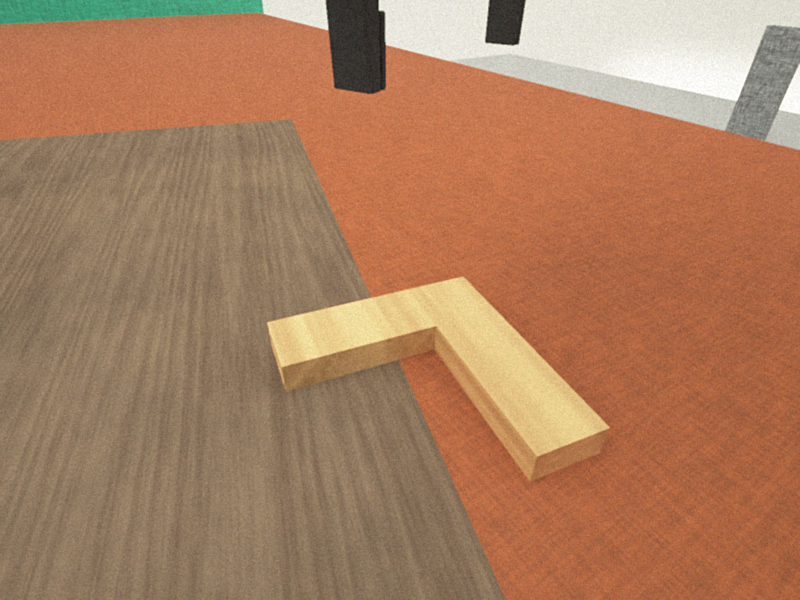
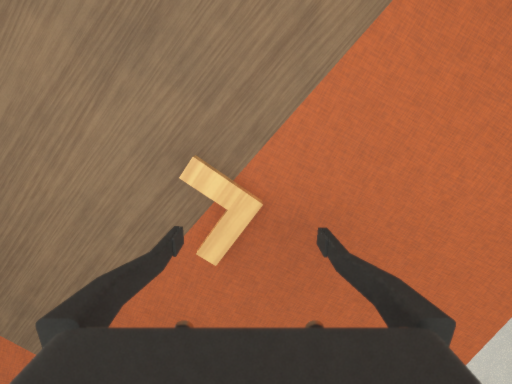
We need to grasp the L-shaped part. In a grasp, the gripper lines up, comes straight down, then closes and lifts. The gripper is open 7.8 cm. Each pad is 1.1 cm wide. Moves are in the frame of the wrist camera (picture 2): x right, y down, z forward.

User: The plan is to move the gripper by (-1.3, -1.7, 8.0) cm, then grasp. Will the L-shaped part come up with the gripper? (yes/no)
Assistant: yes

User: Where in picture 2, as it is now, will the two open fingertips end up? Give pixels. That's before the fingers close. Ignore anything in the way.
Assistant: (196, 200) and (279, 201)
